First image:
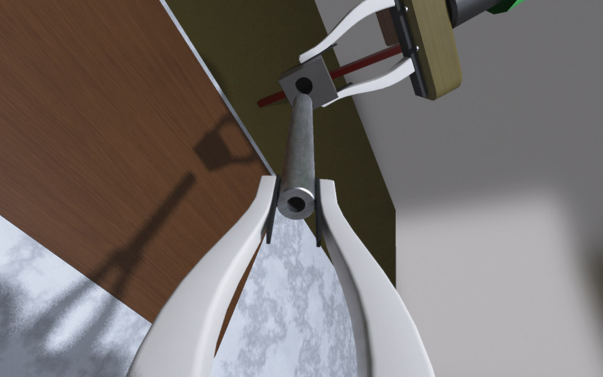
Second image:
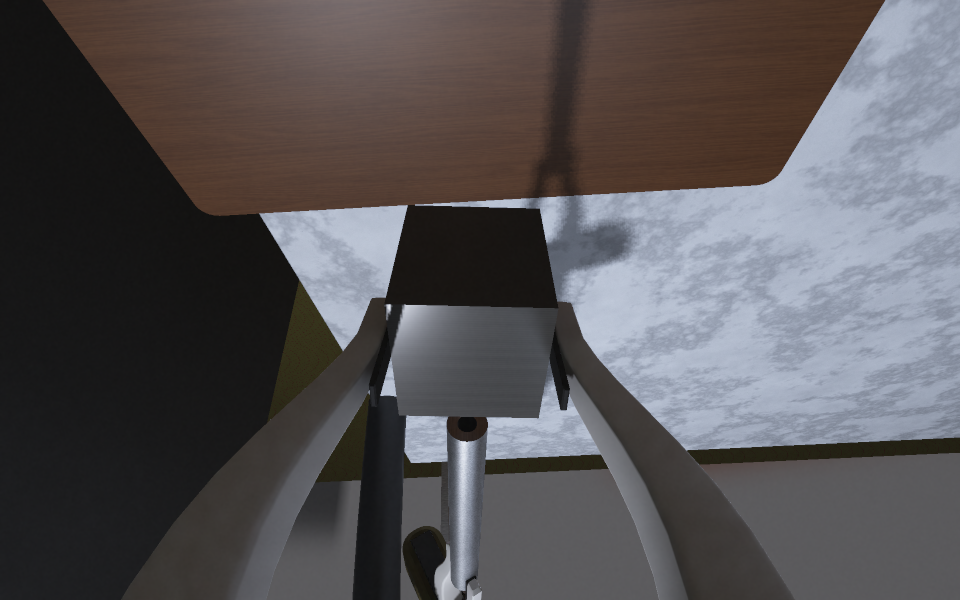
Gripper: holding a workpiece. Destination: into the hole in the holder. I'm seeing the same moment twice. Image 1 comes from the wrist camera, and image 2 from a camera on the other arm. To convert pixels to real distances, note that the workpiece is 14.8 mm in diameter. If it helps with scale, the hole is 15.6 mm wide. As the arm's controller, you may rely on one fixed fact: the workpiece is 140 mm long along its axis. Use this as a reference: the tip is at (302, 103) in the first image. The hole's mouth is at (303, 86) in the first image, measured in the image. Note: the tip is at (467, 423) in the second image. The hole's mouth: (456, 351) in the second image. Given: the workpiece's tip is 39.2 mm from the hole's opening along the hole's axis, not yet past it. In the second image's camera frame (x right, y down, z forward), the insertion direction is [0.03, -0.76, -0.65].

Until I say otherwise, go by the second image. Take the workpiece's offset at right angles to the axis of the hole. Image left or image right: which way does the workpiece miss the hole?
Image right
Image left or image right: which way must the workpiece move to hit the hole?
Image left
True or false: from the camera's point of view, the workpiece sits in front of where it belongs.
False
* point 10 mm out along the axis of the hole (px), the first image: (303, 89)
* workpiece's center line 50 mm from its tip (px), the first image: (301, 124)
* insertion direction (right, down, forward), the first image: [0.02, -0.51, 0.86]
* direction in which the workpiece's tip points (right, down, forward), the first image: [0.02, -0.51, 0.86]
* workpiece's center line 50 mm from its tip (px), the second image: (465, 493)
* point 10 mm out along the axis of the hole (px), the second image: (456, 374)
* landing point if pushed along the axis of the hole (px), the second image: (468, 346)
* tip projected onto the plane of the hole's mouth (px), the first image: (303, 91)
